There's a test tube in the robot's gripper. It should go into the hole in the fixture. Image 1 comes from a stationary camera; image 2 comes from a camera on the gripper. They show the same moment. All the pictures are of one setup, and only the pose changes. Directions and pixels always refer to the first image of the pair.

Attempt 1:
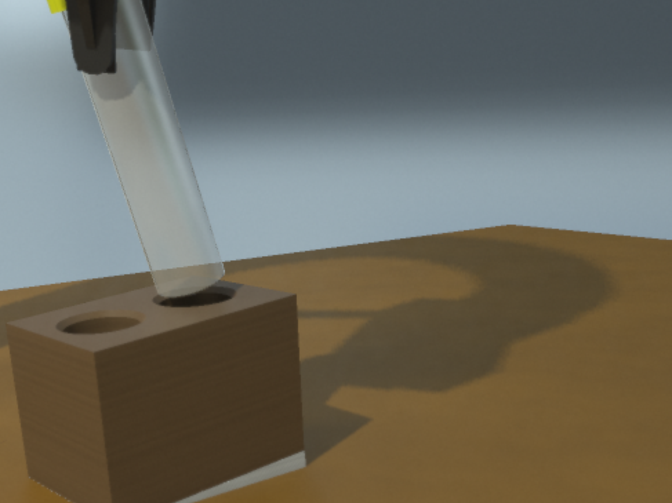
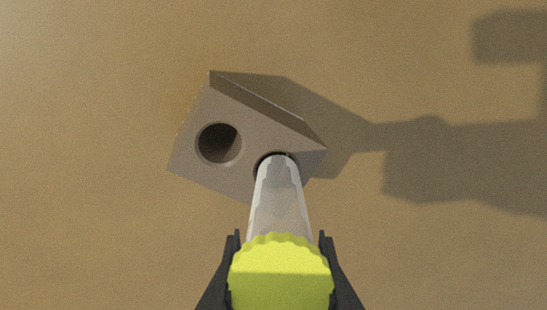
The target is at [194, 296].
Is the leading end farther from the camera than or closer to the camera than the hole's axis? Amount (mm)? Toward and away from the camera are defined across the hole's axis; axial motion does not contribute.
0.2 mm farther
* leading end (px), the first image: [191, 283]
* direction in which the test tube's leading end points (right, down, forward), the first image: [0.31, 0.86, 0.41]
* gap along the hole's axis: 4.6 mm

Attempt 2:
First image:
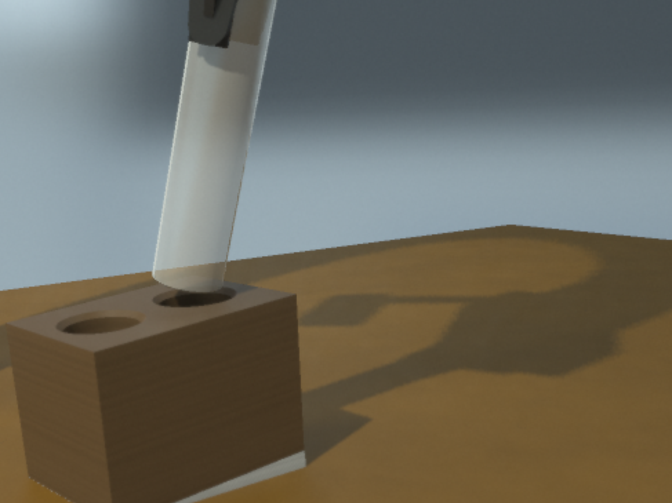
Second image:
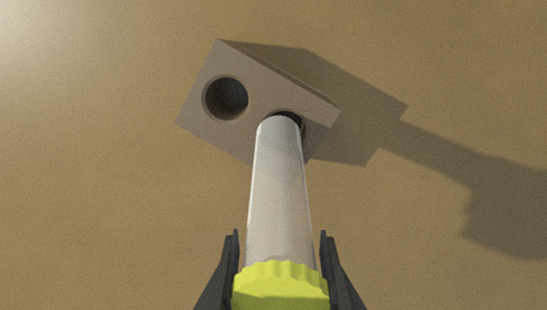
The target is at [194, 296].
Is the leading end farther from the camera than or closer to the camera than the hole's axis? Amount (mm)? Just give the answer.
3.1 mm closer
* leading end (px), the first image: [186, 282]
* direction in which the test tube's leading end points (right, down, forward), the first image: [-0.15, 0.90, 0.42]
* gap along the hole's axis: 6.0 mm

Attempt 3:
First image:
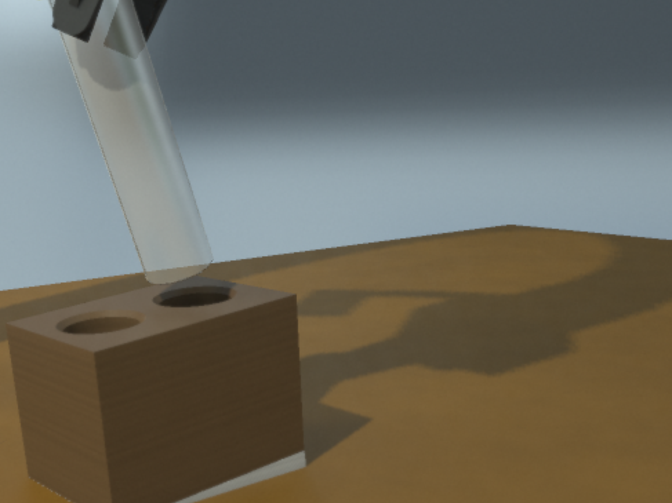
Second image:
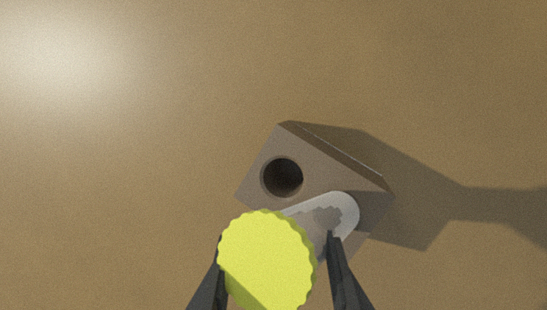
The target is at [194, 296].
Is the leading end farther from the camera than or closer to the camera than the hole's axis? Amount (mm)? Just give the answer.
1.6 mm farther
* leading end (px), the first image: [180, 270]
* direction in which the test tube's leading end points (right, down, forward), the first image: [0.31, 0.84, 0.44]
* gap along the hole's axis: 9.4 mm

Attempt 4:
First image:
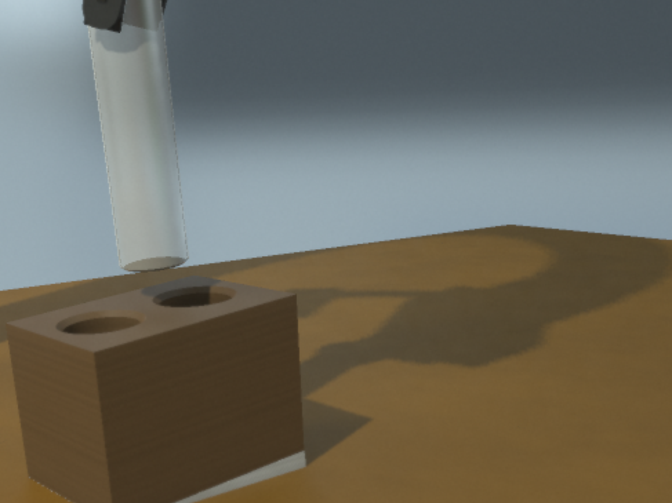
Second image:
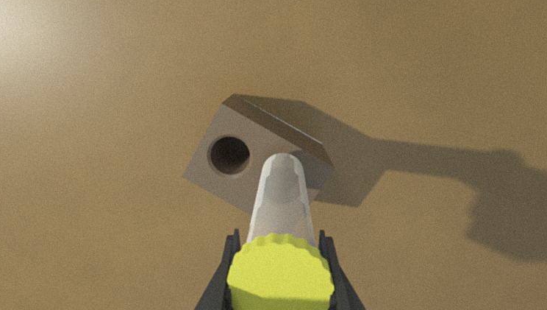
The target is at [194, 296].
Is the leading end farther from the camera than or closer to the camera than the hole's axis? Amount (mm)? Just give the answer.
5.4 mm farther
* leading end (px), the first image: [154, 264]
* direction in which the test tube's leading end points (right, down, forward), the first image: [0.12, 0.93, 0.34]
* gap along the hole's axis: 11.7 mm
